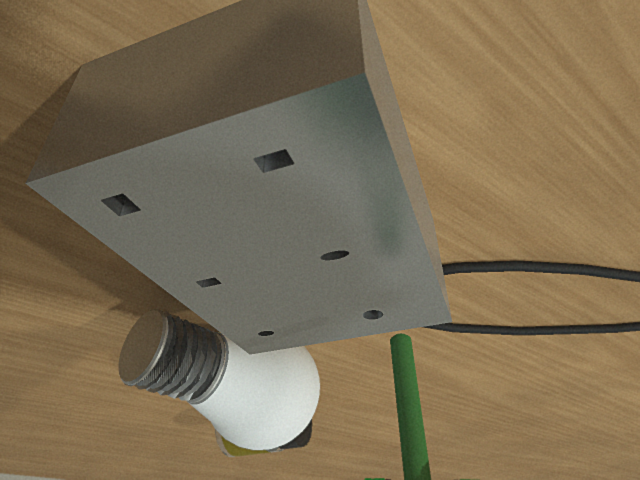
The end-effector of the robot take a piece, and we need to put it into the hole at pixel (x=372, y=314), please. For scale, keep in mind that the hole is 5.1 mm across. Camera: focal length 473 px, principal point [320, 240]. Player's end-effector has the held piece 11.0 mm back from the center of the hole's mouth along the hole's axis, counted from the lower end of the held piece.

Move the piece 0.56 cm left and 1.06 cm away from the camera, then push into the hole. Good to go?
No. Tilt the piece's tail end 12 degrees away from the camera, pivoting on its leading end. Then make that move, and guide it straight in.
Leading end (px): [400, 337]
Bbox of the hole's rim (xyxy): [362, 310, 383, 319]
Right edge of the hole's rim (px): [383, 314]
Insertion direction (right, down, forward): [-0.01, -0.81, 0.58]
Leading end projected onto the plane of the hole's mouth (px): [395, 291]
